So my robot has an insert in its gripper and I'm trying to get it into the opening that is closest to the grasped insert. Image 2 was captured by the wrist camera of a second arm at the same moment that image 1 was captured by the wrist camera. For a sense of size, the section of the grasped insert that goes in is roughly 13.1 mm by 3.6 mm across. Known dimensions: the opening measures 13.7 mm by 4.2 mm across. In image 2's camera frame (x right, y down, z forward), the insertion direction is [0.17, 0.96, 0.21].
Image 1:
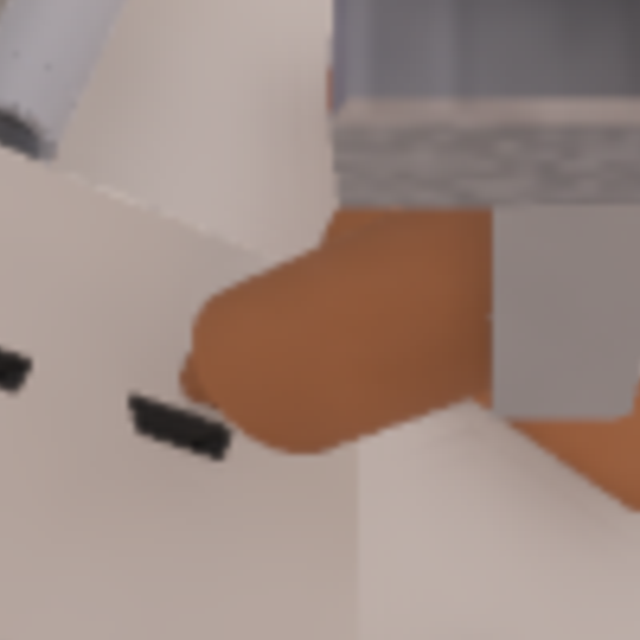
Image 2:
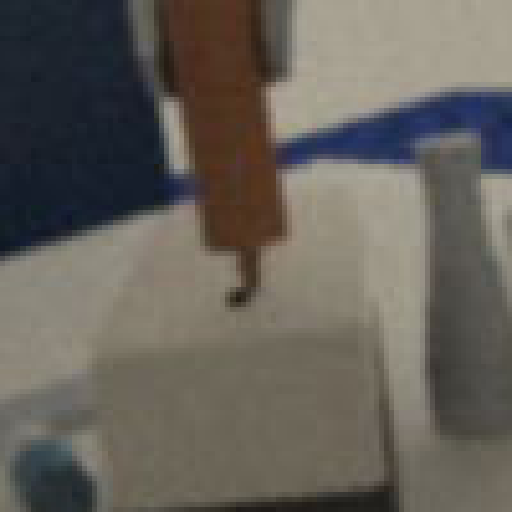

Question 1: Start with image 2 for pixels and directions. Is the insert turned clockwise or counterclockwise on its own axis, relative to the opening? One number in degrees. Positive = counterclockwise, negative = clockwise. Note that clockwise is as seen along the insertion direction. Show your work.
Across its tip, its midline runs from [248, 289] to [260, 287]
Matched to the opening, that would run from [248, 289] to [260, 287]
So it's rolled about 0°
=> 0
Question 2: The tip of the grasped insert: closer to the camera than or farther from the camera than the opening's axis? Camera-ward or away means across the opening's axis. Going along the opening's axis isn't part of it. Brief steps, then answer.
Image 2: tip at [254, 288], opening at [238, 297]
Image 1: tip at [211, 397], opening at [181, 429]
Let g be the gap along the axis, d the offset away from image 2's camera, and s the offset to the right in image 2
s ≈ 3.2 mm
In image 2 it looks 1.2 mm out along the axis: 0.96 g + 0.28 d = 1.2
In image 1 it looks 4.0 mm out along the axis: 0.68 g - 0.66 d + 0.32 s = 4.0
Solving: g = 2.0 mm, d = -2.5 mm
=> Closer
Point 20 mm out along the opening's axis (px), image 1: [317, 374]
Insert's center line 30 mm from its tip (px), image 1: [425, 310]
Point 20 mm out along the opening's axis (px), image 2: [222, 197]
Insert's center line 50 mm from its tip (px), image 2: [211, 30]
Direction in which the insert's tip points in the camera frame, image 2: [0.17, 0.96, 0.21]
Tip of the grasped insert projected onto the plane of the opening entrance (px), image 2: [255, 298]
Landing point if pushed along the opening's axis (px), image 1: [198, 402]
